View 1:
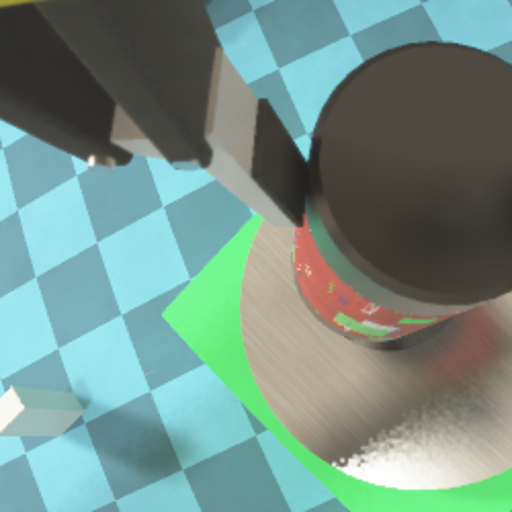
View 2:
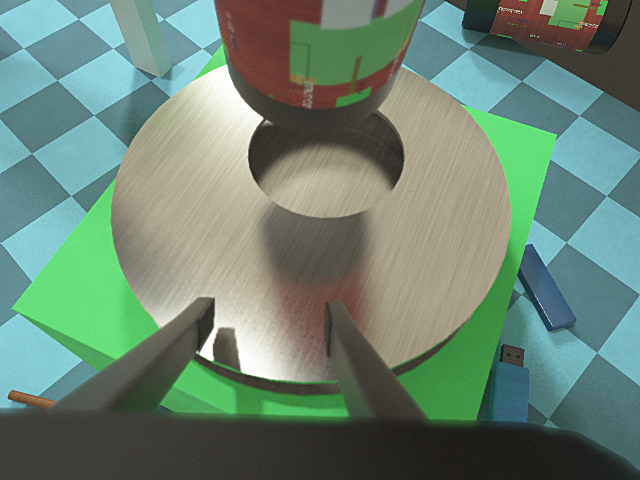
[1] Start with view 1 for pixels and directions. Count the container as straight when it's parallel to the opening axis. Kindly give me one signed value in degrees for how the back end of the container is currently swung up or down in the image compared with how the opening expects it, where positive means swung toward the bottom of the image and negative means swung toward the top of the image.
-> +1.7°
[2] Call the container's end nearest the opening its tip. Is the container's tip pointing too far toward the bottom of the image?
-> No
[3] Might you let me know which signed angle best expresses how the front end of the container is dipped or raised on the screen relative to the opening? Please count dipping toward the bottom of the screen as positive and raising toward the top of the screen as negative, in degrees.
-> -1.7°
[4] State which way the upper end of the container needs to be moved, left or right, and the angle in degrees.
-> Left, 15.6 degrees
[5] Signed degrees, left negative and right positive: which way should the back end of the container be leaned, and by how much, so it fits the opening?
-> -15.6°
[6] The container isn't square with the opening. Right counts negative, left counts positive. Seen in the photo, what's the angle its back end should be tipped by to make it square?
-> 15.6°
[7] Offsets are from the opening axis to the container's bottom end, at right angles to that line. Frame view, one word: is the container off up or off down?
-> down
